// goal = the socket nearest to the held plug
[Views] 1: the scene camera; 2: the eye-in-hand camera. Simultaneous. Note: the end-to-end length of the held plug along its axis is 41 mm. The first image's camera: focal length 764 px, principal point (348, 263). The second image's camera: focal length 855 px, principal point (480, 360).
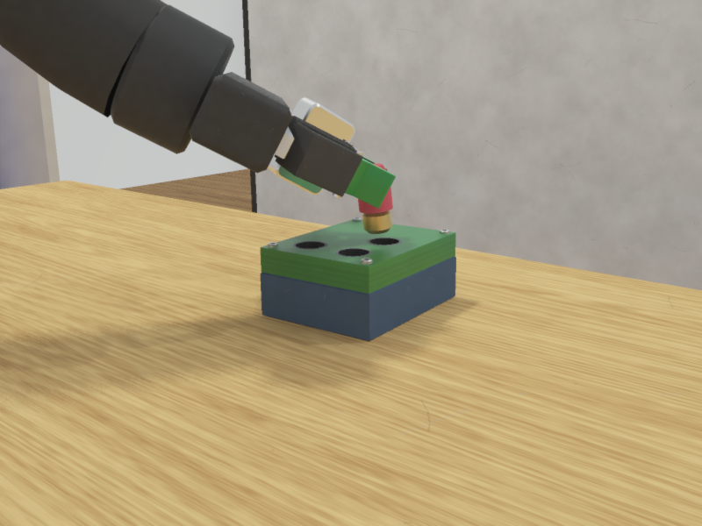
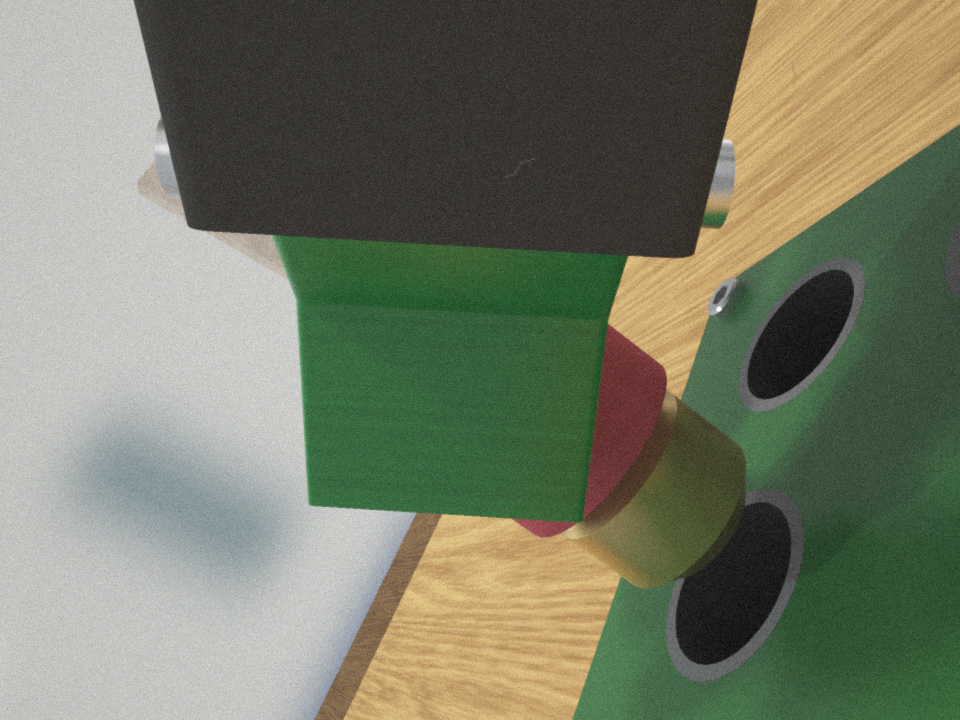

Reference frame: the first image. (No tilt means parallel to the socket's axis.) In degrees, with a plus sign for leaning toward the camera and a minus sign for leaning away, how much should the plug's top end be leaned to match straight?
-2°
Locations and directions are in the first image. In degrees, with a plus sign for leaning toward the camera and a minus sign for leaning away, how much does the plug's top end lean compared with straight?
+2°
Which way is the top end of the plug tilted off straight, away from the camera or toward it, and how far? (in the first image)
Toward the camera, 2 degrees
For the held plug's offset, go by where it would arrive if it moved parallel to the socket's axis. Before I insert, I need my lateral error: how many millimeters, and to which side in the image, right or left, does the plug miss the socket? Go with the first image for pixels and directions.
4 mm, left
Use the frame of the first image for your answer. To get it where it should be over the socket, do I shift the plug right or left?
right
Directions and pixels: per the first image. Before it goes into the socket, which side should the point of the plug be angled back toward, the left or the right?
It should be angled back toward the left.
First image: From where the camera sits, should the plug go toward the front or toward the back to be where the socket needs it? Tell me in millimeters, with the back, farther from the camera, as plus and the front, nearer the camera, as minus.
+1 mm
